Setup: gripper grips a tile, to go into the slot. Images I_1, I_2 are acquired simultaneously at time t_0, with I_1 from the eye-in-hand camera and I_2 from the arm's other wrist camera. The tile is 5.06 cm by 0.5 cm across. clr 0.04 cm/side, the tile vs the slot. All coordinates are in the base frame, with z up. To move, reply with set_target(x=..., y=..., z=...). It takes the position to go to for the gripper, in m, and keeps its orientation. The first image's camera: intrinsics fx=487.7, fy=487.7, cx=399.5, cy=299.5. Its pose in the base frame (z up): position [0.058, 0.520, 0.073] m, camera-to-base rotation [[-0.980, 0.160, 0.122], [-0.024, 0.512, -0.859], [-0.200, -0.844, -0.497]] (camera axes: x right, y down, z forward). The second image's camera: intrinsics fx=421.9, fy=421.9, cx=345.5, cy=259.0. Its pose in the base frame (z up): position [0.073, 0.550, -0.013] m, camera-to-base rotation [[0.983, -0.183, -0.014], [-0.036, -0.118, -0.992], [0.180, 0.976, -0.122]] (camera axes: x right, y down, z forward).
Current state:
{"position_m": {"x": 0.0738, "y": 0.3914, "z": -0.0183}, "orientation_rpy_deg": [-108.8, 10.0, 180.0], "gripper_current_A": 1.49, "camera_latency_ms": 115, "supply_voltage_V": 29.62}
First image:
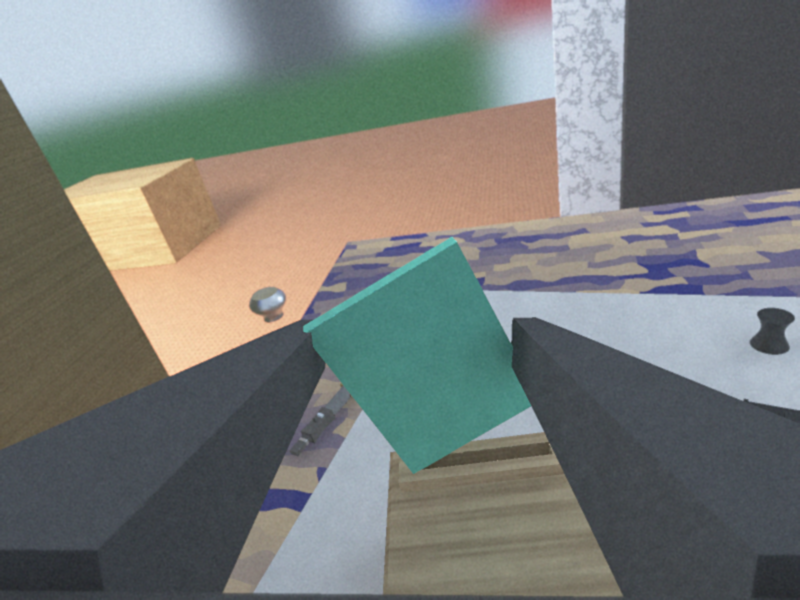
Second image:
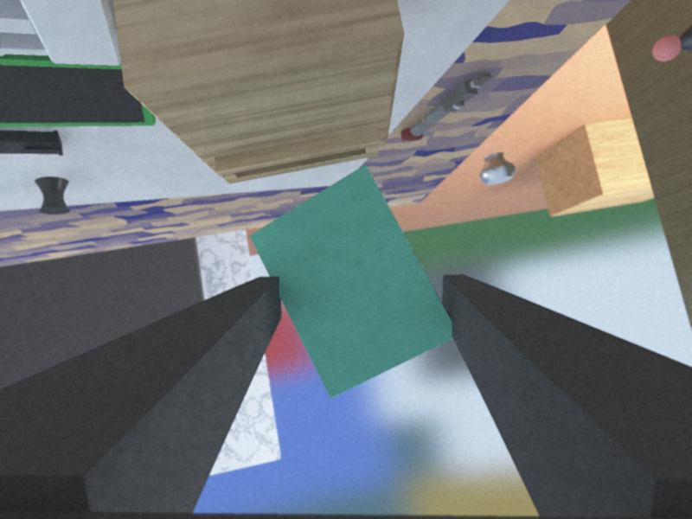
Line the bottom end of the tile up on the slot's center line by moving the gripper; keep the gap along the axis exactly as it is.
set_target(x=0.0736, y=0.3868, z=-0.0183)
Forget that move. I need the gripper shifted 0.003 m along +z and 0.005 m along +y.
set_target(x=0.0738, y=0.3964, z=-0.0153)
